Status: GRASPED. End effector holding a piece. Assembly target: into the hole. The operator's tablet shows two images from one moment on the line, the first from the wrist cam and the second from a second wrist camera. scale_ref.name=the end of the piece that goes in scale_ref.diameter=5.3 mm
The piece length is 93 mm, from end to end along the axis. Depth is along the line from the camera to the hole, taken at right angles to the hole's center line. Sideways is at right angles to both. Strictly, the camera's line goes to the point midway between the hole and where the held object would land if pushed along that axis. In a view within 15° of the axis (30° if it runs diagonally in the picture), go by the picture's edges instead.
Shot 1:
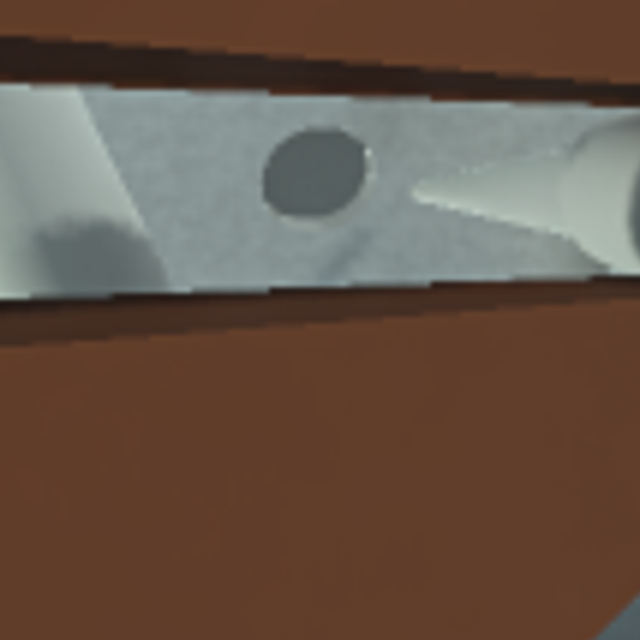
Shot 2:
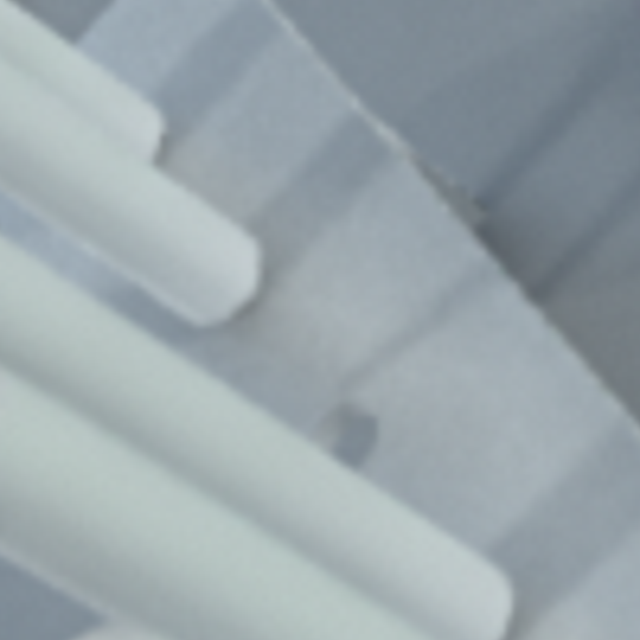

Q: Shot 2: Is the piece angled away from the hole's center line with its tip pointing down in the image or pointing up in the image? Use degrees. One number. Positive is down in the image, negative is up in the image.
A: -19
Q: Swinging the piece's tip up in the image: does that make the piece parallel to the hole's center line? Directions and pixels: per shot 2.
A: no
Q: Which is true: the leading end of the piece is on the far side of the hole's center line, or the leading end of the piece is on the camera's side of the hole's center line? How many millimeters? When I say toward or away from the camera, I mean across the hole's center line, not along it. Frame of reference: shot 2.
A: far side, 4.3 mm
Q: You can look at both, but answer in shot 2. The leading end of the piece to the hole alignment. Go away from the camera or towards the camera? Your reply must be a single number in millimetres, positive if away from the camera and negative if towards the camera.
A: -4.3
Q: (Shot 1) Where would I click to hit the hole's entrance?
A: (318, 179)
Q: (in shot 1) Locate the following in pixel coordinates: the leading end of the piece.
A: (420, 191)
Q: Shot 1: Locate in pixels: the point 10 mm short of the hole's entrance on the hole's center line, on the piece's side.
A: (357, 241)
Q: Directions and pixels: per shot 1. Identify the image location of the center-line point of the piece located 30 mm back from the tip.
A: (574, 191)
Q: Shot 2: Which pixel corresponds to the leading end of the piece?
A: (252, 409)
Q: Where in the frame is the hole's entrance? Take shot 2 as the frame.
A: (342, 441)
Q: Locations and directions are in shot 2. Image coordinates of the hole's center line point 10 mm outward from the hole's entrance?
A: (242, 373)
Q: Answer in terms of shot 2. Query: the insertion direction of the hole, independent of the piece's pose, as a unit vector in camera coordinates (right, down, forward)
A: [0.68, 0.46, 0.57]
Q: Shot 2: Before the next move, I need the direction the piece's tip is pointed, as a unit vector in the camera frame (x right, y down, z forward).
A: [0.80, 0.15, 0.58]
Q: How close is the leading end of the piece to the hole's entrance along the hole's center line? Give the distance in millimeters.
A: 4.3 mm
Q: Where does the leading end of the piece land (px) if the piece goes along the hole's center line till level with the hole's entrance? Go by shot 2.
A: (294, 437)
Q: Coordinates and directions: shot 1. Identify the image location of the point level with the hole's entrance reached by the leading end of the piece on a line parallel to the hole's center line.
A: (403, 166)
